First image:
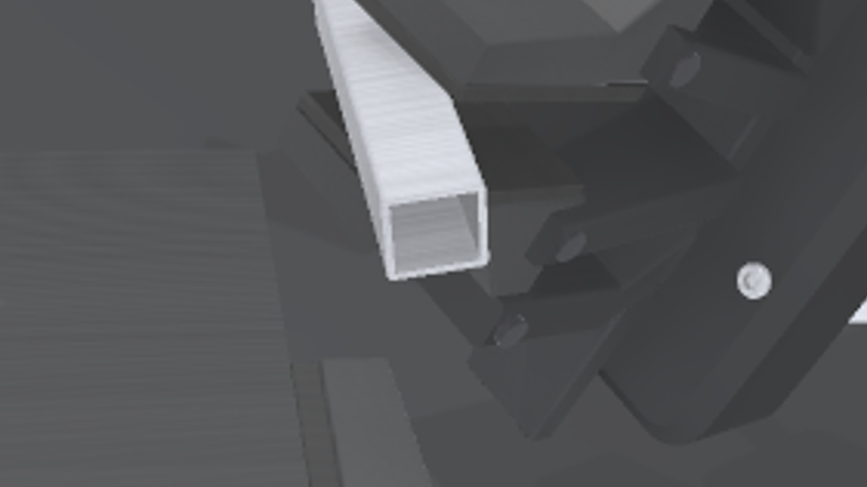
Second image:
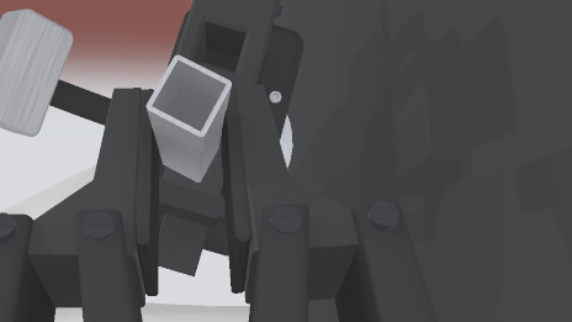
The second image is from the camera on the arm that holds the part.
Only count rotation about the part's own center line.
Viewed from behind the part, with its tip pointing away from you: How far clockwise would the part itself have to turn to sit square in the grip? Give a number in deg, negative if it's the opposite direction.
-30
